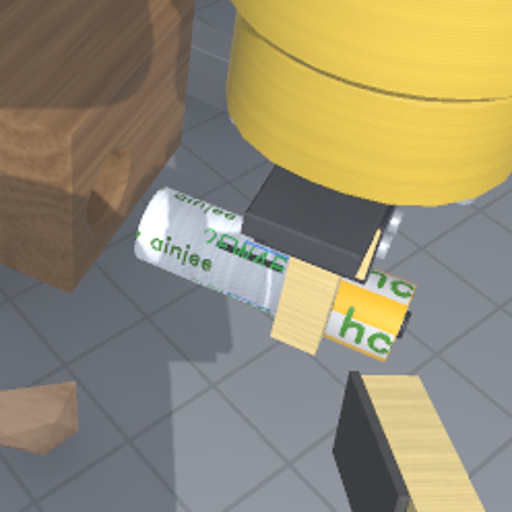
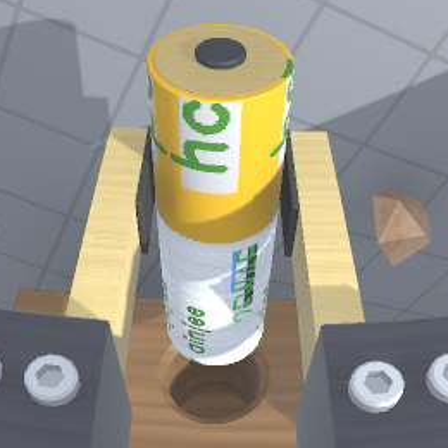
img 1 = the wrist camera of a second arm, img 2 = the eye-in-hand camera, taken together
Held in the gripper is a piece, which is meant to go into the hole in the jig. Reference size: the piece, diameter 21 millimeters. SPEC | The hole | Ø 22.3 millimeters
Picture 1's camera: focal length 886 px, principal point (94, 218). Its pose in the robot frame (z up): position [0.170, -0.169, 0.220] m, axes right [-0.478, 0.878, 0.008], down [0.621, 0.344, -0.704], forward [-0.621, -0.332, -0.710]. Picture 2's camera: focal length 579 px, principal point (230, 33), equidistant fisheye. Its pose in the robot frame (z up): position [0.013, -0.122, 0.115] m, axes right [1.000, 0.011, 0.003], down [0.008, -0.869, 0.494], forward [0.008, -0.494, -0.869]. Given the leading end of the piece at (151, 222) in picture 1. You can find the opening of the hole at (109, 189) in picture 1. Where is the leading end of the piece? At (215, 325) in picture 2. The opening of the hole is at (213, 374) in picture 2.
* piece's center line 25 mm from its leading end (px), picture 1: (234, 256)
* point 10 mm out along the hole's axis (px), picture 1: (141, 202)
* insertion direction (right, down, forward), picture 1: [-0.88, -0.34, 0.33]
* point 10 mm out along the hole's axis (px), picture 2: (212, 355)
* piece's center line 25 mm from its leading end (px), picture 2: (216, 258)
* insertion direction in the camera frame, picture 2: [-0.01, 0.87, 0.49]
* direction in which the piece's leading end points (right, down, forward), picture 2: [-0.03, 0.87, 0.49]
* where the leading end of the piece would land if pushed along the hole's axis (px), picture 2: (215, 354)
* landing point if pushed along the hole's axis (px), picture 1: (108, 205)
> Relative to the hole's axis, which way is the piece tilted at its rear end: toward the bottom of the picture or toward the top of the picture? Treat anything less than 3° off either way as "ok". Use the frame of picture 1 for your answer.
ok
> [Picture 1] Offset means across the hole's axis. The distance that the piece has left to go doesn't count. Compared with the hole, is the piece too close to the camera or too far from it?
Too far
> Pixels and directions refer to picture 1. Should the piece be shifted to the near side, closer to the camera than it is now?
Yes
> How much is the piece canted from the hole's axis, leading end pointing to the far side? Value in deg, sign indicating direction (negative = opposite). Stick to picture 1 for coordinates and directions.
0.4
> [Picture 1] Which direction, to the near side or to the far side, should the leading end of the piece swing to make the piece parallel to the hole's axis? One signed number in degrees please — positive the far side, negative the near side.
-0.4
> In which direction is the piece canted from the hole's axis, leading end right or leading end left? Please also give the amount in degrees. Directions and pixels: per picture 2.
1.0° left
